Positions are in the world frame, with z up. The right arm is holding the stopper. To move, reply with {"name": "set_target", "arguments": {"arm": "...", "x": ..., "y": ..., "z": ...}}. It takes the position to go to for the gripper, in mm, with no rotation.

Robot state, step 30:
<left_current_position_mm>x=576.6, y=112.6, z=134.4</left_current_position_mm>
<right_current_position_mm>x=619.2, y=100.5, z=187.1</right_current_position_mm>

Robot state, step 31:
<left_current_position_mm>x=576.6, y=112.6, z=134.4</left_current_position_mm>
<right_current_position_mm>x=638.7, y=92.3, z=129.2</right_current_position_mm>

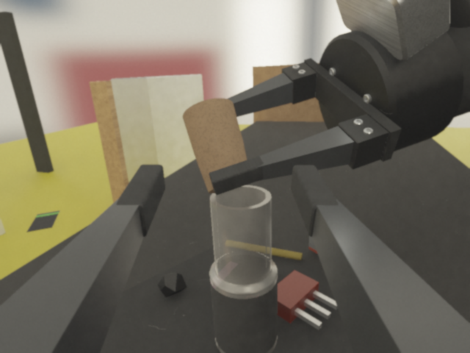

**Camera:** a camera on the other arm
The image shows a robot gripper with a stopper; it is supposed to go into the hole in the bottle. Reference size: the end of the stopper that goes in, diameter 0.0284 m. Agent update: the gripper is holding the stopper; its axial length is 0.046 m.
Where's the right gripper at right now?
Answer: x=638.7, y=92.3, z=129.2
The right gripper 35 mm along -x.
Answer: {"name": "set_target", "arguments": {"arm": "right", "x": 603.7, "y": 92.3, "z": 129.2}}
